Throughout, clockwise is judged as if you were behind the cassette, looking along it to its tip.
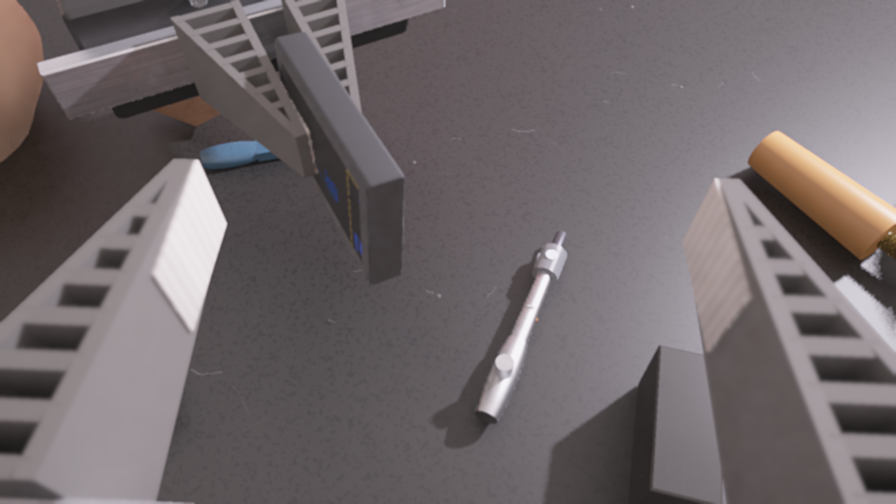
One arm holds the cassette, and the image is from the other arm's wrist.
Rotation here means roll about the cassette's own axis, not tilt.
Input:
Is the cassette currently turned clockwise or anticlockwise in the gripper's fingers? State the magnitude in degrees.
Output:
5° anticlockwise

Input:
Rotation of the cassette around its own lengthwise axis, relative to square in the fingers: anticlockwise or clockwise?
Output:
Anticlockwise

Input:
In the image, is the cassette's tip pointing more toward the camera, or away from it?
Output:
Toward
